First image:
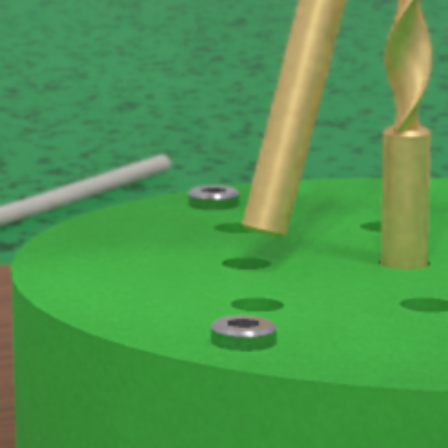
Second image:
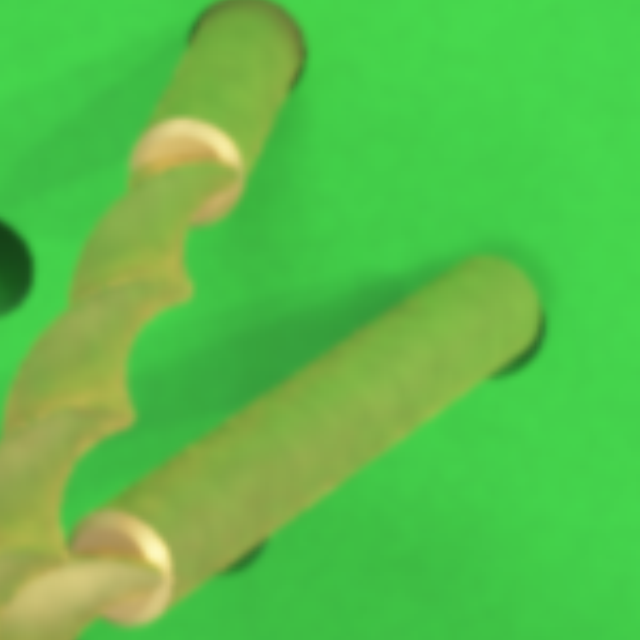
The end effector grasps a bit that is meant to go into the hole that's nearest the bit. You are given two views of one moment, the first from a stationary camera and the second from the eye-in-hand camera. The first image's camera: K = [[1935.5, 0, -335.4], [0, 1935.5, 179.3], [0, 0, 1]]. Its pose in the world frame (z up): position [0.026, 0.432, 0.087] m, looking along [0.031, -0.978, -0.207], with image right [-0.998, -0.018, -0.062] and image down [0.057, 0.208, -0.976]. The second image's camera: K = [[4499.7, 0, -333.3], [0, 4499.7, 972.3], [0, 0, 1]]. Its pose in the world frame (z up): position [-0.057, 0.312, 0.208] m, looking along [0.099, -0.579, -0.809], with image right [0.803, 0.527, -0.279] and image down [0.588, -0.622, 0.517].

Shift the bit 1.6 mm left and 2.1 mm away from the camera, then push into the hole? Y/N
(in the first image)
No. Tilt the bit's back end 14° left and 13° towards the camera, pivoting on its leading end. Then make that move, and push it straight in.
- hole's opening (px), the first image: (246, 263)
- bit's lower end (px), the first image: (263, 233)
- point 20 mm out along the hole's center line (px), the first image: (246, 70)
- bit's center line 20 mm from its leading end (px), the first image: (312, 39)
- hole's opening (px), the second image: (486, 325)
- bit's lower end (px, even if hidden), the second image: (494, 304)
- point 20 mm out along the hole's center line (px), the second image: (416, 537)
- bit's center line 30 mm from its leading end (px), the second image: (124, 563)
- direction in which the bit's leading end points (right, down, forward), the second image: [0.57, -0.41, 0.71]
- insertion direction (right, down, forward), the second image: [0.28, -0.52, 0.81]
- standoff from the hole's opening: 3.7 mm
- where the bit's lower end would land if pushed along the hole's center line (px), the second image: (506, 268)
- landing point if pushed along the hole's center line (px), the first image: (262, 269)
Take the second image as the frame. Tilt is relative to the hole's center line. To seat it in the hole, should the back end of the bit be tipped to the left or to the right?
right
